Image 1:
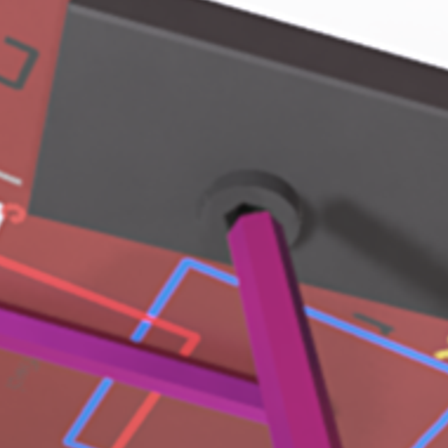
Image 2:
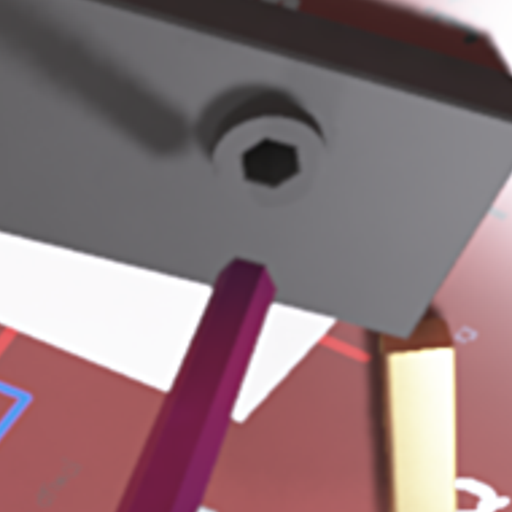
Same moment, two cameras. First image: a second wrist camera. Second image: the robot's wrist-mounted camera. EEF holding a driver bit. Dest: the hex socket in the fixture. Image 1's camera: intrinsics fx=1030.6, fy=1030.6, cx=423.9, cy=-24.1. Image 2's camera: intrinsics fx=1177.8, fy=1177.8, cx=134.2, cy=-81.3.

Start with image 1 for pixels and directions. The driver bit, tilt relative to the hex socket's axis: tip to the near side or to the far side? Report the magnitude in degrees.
near side, 1.3 degrees
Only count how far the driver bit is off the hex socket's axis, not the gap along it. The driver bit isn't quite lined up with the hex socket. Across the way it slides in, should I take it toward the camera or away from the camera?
away
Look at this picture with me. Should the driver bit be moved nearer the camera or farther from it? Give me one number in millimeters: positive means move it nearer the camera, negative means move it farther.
-10.3 mm
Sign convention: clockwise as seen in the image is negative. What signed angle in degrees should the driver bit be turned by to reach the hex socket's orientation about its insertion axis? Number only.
-15.9
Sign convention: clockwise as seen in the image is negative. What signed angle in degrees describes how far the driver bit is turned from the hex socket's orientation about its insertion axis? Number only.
15.9
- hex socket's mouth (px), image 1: [250, 223]
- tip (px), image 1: [254, 227]
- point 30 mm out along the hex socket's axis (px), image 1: [212, 388]
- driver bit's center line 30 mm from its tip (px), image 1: [301, 419]
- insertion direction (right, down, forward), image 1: [0.02, -0.51, 0.86]
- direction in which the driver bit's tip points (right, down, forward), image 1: [-0.31, -0.57, 0.76]
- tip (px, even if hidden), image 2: [248, 279]
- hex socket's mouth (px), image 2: [269, 163]
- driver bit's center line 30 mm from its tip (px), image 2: [179, 455]
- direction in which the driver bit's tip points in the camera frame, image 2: [0.33, -0.35, 0.88]
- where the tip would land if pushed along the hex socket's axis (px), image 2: [241, 219]
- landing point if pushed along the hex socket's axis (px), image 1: [266, 175]
